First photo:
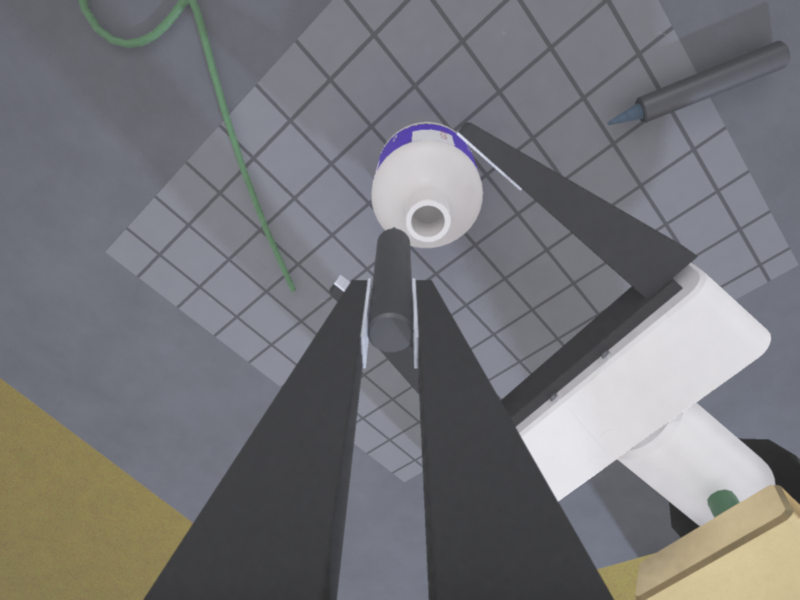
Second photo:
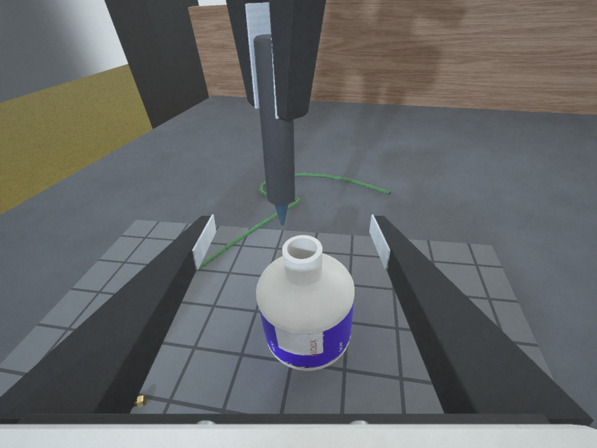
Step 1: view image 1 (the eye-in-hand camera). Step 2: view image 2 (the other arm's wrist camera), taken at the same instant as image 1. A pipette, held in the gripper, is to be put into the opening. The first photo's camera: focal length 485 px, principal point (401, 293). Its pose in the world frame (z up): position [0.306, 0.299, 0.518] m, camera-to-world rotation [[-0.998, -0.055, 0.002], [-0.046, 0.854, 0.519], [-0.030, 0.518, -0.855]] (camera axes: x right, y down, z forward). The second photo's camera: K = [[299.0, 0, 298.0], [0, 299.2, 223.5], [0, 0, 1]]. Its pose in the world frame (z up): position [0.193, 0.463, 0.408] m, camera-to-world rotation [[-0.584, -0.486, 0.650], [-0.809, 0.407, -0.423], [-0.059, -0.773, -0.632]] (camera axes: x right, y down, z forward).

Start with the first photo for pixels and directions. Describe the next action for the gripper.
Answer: Swing the pipette's rear end 3 deg to the far side, pivoting on its leading end. Shift the pipette 16.7 mm right. Then push it straight in.
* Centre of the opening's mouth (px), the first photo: (427, 221)
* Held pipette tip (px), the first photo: (394, 228)
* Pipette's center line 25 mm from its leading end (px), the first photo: (393, 248)
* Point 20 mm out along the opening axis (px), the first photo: (428, 238)
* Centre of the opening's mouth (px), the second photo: (302, 248)
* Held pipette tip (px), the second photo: (282, 224)
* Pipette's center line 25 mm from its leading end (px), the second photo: (280, 188)
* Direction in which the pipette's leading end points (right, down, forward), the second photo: [0.01, 0.78, 0.63]
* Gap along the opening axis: 7.5 mm
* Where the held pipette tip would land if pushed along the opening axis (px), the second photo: (283, 234)
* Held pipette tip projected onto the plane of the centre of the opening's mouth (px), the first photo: (394, 222)

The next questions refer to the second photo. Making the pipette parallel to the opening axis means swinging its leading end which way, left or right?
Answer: Right
